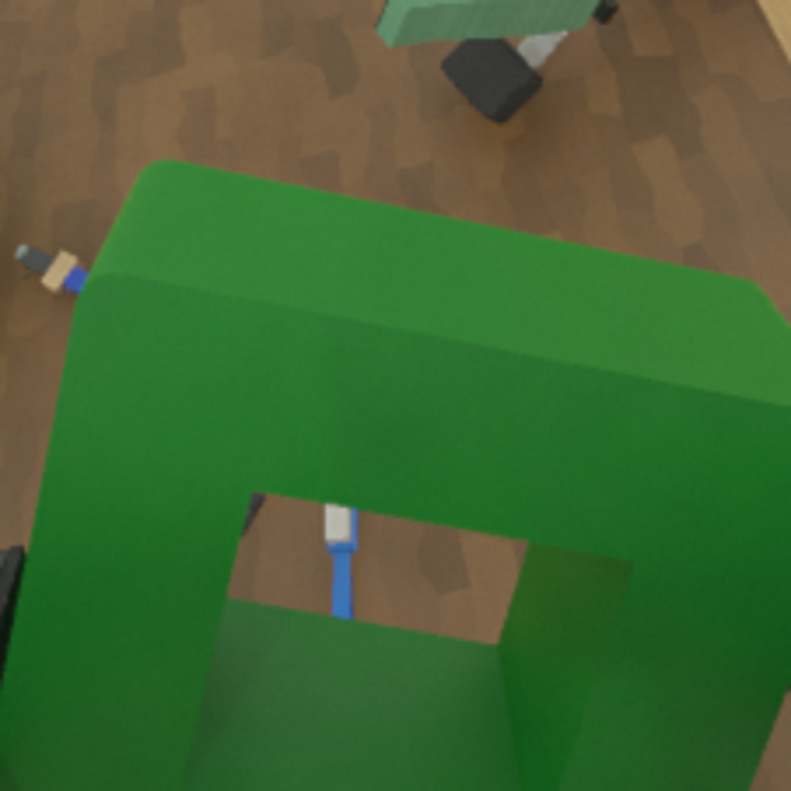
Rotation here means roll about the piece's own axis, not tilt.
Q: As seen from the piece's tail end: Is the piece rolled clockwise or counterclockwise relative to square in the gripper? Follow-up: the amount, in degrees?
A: 16° clockwise
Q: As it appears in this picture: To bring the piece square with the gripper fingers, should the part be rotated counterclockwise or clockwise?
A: Counterclockwise
